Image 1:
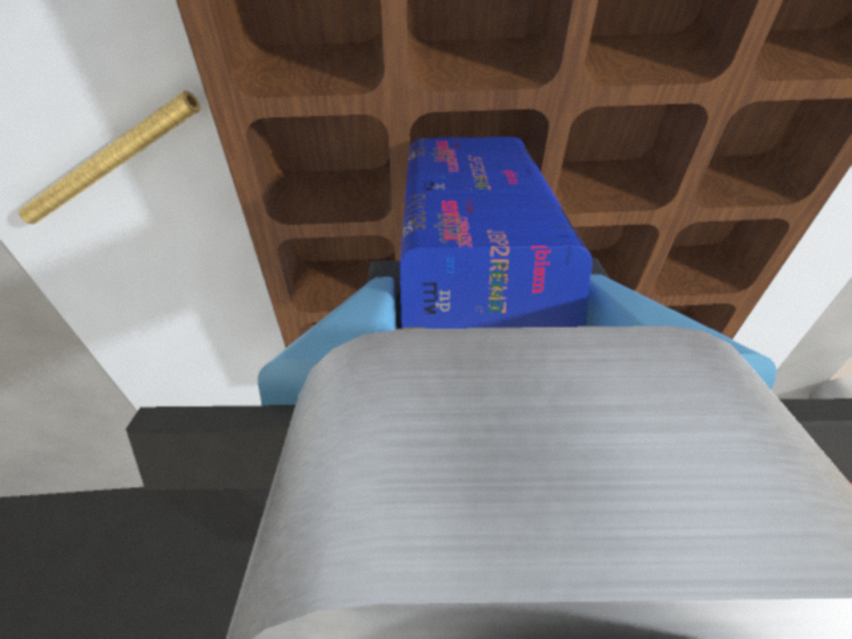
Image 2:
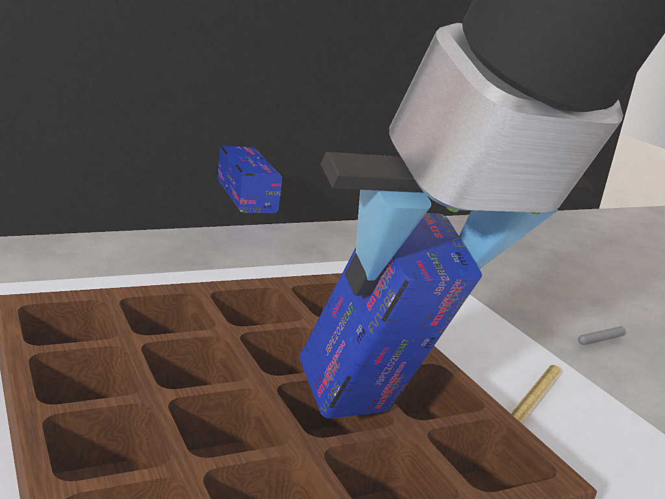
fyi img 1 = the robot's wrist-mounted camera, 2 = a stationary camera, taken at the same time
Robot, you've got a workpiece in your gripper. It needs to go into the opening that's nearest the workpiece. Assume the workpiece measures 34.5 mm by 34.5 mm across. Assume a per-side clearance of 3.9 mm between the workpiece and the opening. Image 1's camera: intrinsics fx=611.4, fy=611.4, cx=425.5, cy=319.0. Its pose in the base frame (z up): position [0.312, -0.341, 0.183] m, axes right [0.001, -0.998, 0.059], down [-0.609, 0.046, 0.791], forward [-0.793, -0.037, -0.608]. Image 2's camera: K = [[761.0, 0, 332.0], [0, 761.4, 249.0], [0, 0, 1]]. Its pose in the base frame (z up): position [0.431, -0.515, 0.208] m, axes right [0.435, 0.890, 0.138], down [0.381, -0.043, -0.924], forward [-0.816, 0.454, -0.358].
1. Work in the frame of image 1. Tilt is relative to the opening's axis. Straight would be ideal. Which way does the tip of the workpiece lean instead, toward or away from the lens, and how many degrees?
Away from the lens, 23.5°

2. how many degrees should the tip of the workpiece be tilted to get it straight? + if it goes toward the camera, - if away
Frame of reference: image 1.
+23.5°

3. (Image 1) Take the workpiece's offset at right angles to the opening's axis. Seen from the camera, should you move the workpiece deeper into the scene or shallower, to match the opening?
Shallower

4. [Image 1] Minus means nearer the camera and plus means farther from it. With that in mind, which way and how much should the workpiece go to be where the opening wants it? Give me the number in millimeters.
-1.0 mm

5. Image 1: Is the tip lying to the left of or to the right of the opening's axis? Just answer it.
Left

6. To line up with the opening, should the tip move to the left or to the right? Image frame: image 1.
Right
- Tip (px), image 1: [465, 194]
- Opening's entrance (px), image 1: [476, 168]
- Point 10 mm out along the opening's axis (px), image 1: [480, 189]
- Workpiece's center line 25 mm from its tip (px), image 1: [471, 221]
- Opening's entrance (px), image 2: [334, 404]
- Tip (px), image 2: [344, 381]
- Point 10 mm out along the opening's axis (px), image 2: [337, 384]
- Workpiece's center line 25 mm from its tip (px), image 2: [366, 346]
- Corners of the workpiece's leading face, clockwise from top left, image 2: [297, 352], [364, 347], [393, 411], [322, 419]
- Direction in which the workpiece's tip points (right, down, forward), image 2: [-0.34, 0.70, 0.63]
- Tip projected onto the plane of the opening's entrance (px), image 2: [341, 400]
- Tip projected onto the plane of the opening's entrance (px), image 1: [462, 173]
